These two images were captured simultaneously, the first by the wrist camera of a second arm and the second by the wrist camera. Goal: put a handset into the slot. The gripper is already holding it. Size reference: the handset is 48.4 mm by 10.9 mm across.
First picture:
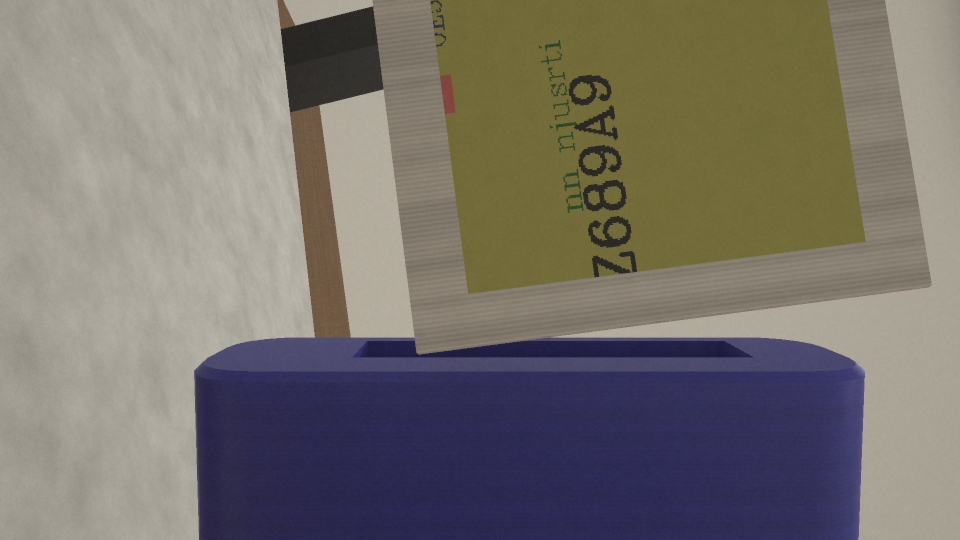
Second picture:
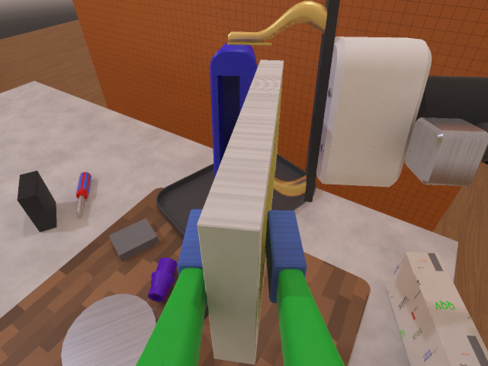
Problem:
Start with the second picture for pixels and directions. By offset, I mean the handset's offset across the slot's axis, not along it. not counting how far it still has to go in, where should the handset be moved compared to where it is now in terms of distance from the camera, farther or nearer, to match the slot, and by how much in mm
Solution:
farther, 8.7 mm

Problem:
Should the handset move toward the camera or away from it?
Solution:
away

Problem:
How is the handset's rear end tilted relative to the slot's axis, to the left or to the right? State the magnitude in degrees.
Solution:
8° left

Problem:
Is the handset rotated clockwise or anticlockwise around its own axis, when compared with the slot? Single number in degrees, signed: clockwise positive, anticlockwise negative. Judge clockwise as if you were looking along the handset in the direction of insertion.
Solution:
0

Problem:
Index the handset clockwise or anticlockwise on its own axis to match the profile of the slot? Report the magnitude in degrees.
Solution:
0°

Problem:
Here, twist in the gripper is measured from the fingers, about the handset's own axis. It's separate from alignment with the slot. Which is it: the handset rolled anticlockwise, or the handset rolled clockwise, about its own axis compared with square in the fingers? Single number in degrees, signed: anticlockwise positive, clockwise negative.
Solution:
1

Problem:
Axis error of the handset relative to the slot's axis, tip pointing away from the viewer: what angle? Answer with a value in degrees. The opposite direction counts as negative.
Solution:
-7

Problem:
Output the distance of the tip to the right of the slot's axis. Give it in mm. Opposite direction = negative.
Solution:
22.0

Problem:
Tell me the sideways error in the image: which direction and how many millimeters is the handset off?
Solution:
Right, 22.0 mm
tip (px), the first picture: (661, 320)
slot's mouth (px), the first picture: (549, 348)
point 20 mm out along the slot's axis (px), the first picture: (550, 194)
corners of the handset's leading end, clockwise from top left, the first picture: (416, 354), (426, 348), (872, 290), (932, 287)
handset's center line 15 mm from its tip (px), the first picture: (640, 173)
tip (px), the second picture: (269, 108)
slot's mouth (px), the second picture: (229, 122)
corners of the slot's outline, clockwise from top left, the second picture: (217, 75), (239, 75), (239, 162), (219, 162)
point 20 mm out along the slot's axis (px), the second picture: (227, 133)
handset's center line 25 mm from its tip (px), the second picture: (265, 129)
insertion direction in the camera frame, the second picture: [0.01, -0.47, 0.88]
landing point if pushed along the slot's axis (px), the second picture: (268, 105)
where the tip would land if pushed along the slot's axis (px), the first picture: (660, 388)

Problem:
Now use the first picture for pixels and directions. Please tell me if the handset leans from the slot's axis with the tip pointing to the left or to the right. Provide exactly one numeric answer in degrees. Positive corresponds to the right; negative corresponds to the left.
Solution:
8
